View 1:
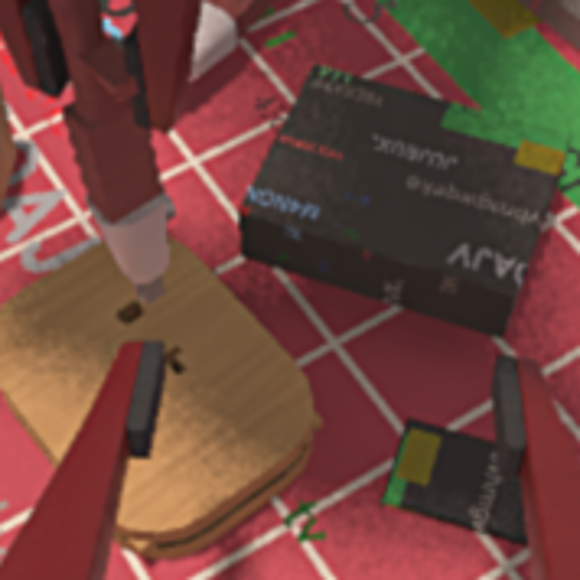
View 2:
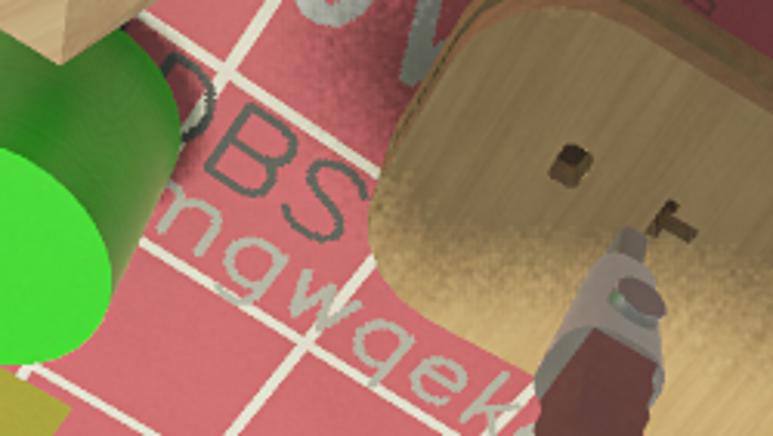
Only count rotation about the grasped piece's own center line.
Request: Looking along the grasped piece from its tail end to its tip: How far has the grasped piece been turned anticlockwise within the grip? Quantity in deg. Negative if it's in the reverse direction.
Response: -29

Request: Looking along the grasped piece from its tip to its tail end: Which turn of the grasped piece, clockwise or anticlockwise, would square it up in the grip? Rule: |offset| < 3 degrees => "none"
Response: clockwise

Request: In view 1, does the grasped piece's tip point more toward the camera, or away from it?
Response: away

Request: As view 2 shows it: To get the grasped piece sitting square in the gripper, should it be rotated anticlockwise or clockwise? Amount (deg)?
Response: anticlockwise, 29 degrees

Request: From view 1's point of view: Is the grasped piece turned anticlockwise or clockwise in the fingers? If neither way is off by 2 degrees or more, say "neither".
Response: clockwise
